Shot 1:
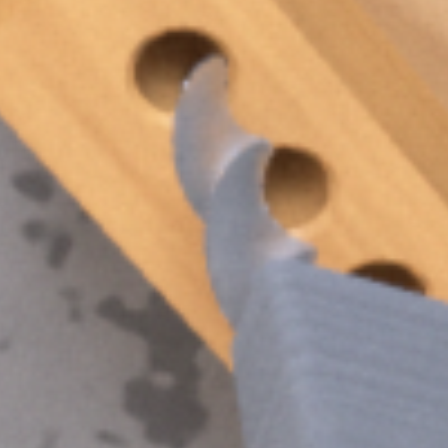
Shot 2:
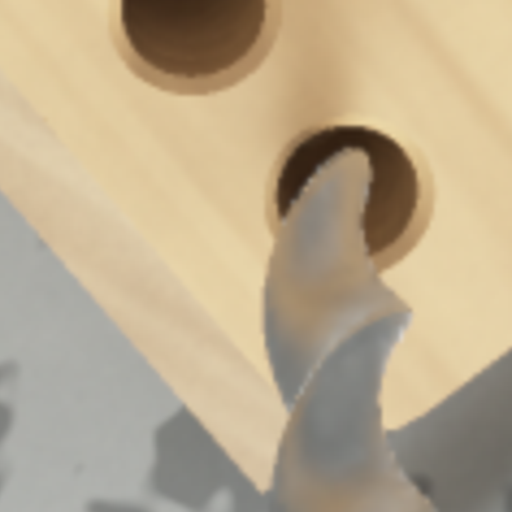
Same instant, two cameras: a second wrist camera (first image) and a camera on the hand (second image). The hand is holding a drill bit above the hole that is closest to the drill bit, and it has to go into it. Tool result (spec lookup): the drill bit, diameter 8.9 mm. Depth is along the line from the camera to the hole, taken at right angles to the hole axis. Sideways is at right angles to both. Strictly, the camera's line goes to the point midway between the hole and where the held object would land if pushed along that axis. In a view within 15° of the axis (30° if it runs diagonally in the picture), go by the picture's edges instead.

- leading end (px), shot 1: (201, 96)
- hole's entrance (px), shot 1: (182, 77)
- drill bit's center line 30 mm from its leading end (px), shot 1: (249, 225)
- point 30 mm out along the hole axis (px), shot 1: (186, 244)
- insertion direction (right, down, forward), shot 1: [0.02, -0.35, 0.94]
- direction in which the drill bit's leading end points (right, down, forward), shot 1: [-0.09, -0.23, 0.97]
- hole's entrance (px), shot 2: (349, 198)
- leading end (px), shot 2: (329, 207)
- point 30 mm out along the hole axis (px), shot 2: (433, 375)
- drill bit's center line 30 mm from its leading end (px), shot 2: (348, 453)
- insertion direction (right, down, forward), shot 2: [-0.07, -0.26, 0.96]
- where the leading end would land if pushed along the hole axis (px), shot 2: (322, 191)
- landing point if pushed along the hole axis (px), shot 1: (200, 82)
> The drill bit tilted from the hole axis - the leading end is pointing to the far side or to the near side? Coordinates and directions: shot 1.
far side
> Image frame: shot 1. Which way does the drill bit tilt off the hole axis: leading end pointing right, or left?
left
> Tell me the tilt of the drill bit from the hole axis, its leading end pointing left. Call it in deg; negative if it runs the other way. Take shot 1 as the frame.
+7
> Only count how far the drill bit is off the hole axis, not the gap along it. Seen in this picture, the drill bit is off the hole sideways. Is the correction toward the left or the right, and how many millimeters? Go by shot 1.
Toward the left, 2 mm
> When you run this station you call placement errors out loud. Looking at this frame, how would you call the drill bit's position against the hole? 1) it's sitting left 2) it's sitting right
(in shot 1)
2
